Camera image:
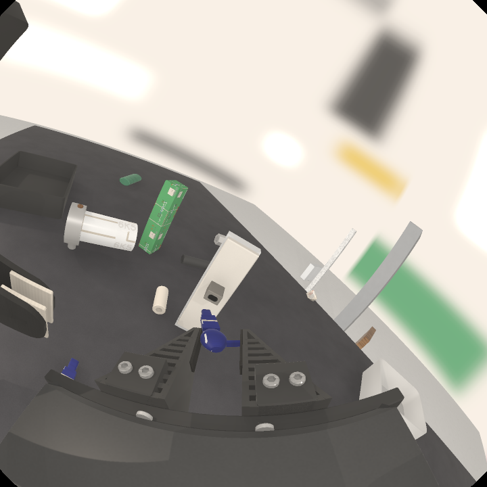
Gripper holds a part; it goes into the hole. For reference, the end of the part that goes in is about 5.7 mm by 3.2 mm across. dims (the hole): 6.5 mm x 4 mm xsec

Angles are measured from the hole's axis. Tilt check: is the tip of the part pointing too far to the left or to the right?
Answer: left
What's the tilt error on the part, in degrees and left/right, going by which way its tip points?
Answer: 15° left
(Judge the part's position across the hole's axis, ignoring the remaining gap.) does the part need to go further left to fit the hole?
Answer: no
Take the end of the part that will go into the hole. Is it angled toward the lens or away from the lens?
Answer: Away from the lens
